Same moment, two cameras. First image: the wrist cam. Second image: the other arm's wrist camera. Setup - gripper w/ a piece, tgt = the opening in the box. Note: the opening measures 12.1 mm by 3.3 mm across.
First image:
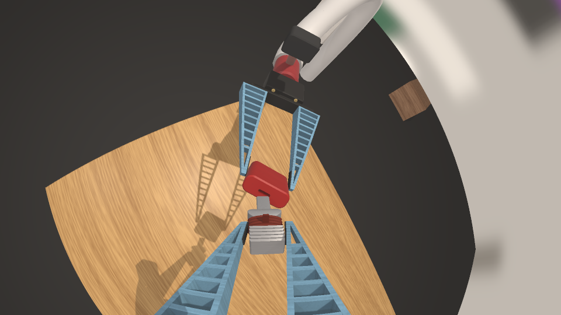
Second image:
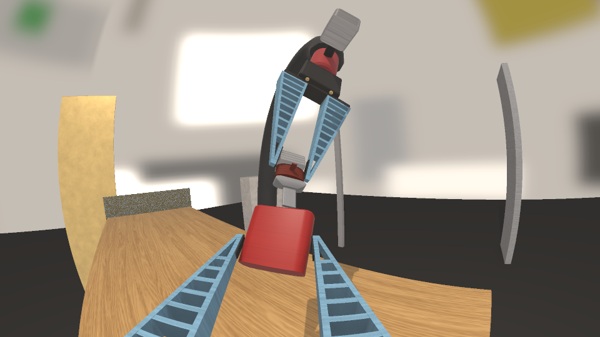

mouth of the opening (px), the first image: (264, 193)
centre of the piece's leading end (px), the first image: (262, 197)
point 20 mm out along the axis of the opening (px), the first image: (262, 204)
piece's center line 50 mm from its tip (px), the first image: (267, 242)
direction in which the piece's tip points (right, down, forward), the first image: [-0.13, -0.46, 0.88]
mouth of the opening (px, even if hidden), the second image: (286, 213)
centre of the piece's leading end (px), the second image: (288, 207)
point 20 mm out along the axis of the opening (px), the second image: (291, 190)
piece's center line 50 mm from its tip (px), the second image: (290, 162)
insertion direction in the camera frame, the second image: [-0.17, 0.77, -0.61]
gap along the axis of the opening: 6.1 mm
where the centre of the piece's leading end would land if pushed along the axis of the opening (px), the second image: (287, 214)
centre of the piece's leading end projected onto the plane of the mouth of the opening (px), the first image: (263, 194)
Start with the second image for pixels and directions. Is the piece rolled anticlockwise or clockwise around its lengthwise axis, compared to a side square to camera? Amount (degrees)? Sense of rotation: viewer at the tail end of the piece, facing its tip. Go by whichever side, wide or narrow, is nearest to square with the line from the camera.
Hard to tell from this view: probably between 5° anticlockwise and 37° anticlockwise. A closer look or another angle would help.
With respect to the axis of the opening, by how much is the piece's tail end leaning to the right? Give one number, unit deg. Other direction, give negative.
-9
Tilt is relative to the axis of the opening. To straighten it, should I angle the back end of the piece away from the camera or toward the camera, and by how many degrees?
Toward the camera, 10 degrees
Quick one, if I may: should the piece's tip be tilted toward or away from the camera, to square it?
Away
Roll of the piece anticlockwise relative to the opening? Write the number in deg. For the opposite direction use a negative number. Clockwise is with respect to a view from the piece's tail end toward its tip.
28
